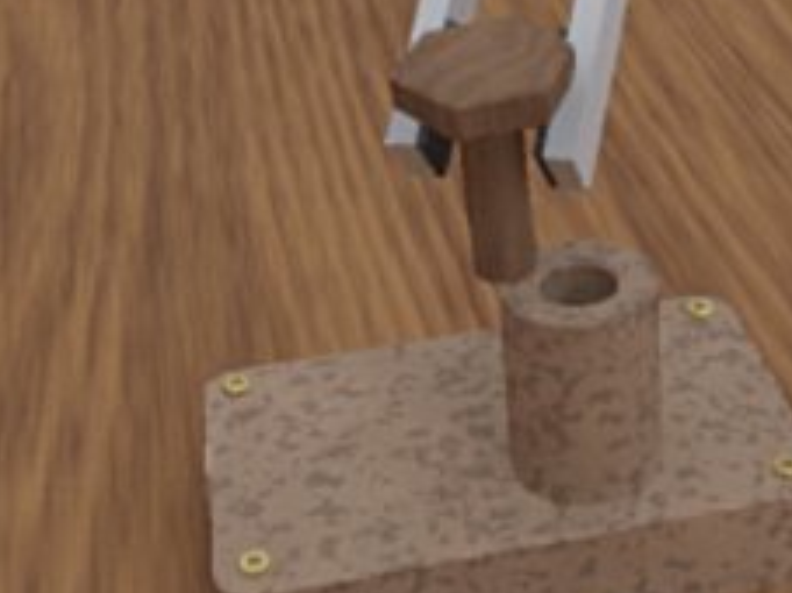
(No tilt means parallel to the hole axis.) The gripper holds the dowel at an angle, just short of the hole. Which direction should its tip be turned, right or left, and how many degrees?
Left, 2 degrees
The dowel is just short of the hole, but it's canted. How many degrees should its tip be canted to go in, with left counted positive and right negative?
+2°
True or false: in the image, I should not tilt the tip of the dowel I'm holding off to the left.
False
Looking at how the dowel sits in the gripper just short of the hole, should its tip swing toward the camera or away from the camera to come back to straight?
Its tip should swing 5° toward the camera.
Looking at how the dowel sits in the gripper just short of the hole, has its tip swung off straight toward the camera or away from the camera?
Its tip has swung 5° away from the camera.
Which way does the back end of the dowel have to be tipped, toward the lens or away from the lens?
Away from the lens
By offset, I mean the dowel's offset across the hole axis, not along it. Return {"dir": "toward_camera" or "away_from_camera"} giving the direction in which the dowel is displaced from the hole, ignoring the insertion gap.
{"dir": "away_from_camera"}
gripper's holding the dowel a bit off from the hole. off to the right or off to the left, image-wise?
to the left
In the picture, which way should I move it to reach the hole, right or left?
right
